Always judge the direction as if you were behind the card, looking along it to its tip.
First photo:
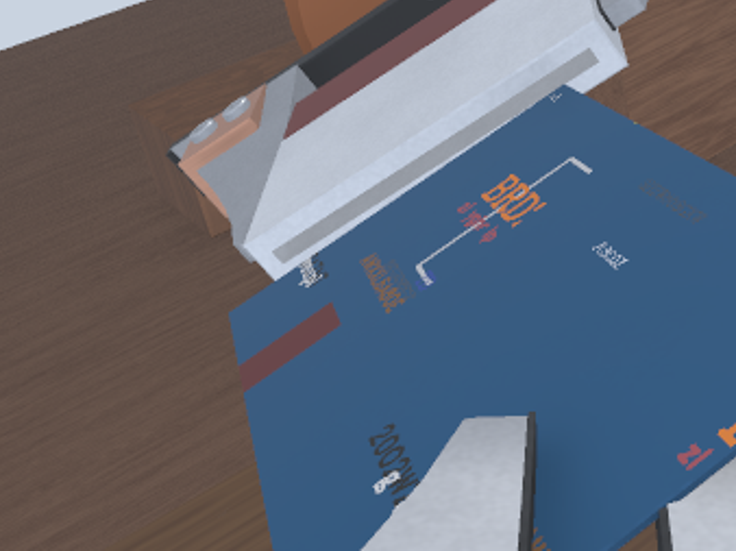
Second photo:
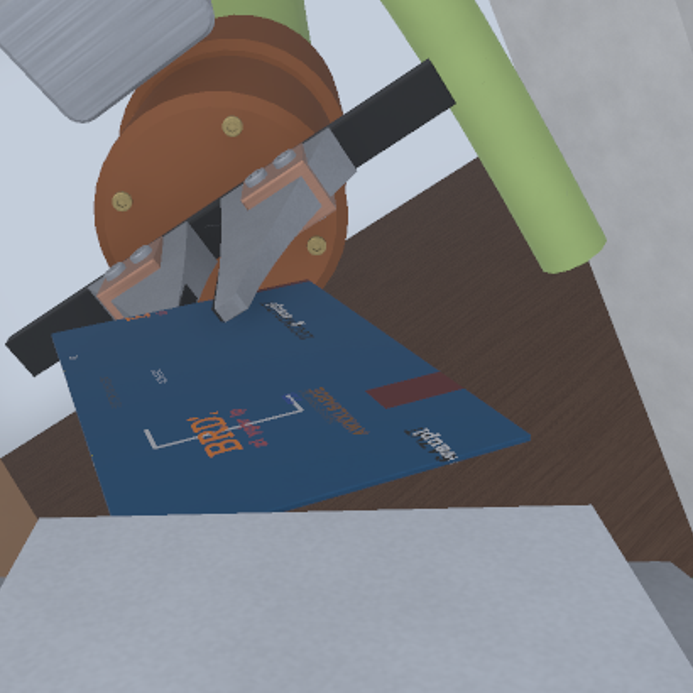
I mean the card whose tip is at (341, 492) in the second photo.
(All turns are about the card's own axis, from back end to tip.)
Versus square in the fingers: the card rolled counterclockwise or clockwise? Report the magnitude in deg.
counterclockwise, 29°
